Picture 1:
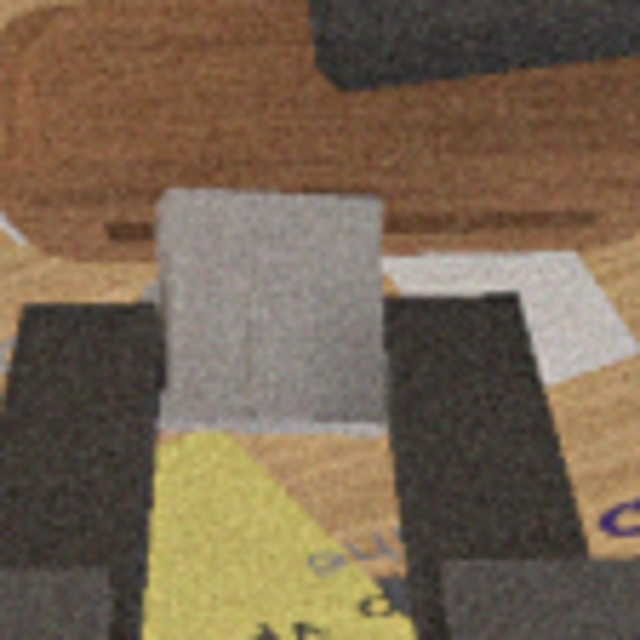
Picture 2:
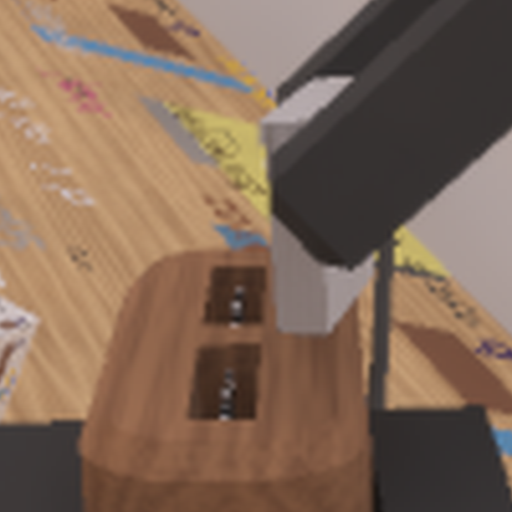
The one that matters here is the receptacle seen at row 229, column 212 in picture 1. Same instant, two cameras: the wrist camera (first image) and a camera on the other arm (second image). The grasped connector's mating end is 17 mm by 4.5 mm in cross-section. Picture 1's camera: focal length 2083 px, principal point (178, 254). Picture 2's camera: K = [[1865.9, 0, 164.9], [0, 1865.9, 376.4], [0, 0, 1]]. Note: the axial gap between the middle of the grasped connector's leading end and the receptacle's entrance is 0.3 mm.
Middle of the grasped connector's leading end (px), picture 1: (267, 199)
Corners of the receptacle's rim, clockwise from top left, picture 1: (103, 222), (319, 217), (318, 236), (108, 242)
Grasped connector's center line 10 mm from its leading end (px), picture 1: (270, 322)
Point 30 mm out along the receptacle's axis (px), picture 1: (218, 592)
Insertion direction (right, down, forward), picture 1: [-0.01, -0.95, 0.30]
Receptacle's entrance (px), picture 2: (236, 294)
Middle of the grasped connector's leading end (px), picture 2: (327, 304)
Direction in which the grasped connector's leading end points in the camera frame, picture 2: [0.08, 0.94, 0.33]
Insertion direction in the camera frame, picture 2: [0.04, 0.94, 0.33]
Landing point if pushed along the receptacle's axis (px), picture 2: (327, 307)
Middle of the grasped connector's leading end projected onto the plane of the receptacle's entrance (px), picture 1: (267, 196)

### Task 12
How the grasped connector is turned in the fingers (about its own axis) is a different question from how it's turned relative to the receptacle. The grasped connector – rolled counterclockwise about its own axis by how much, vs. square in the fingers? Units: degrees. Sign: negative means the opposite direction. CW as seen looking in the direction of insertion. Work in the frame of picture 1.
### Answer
-15

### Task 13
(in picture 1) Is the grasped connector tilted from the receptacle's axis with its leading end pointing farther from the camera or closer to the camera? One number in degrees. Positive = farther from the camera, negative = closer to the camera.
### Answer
-2

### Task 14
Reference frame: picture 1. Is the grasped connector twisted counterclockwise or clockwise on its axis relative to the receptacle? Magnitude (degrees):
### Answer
15° clockwise

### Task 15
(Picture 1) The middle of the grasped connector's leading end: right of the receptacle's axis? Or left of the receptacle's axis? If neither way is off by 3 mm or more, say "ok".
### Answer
Right

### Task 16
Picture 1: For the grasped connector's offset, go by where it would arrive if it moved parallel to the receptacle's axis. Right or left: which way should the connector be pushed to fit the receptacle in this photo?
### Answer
It should be pushed to the left.

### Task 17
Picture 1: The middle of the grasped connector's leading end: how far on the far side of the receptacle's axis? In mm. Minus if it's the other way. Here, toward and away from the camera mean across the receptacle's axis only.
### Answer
-8

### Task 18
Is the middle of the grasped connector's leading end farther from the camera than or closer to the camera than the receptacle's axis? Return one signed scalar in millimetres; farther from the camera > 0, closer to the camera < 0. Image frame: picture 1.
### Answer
-8
